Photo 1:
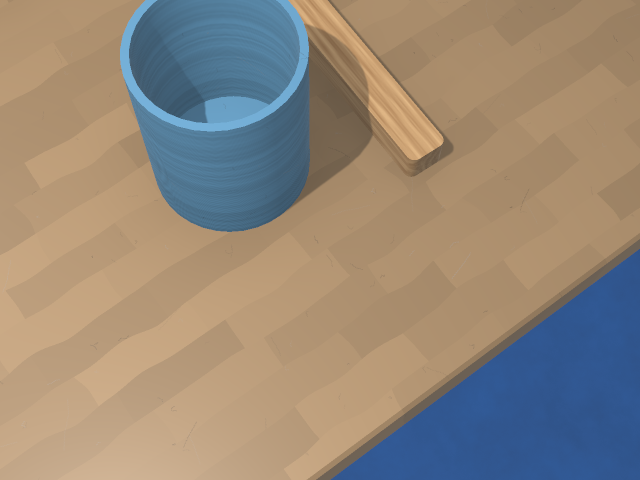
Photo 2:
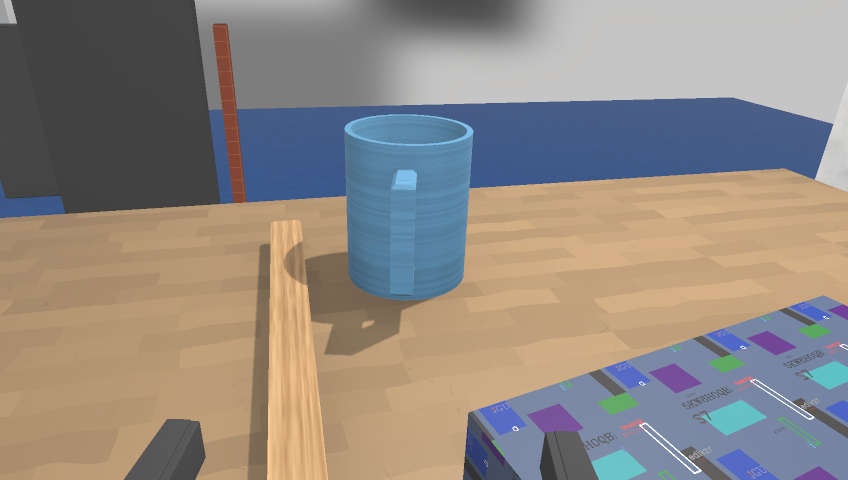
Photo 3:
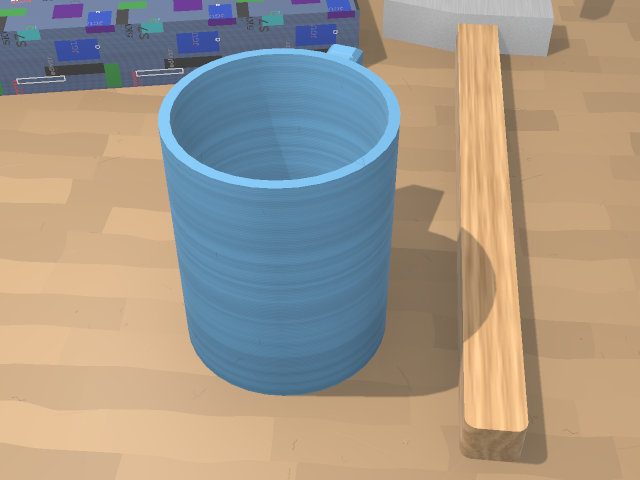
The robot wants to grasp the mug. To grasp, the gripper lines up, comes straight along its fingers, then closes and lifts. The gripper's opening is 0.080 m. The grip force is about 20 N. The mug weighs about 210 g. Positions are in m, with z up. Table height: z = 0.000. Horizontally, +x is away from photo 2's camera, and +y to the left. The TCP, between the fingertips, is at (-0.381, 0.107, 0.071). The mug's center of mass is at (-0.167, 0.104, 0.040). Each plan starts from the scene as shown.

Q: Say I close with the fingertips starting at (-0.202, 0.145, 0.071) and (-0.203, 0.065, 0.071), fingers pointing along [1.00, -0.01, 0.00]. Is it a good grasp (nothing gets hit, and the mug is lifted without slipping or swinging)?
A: Yes.

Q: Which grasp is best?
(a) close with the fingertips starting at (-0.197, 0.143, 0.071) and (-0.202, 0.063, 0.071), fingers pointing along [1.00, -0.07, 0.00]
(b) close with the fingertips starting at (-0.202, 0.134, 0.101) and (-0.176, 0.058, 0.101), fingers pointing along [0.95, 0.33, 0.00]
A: (a)
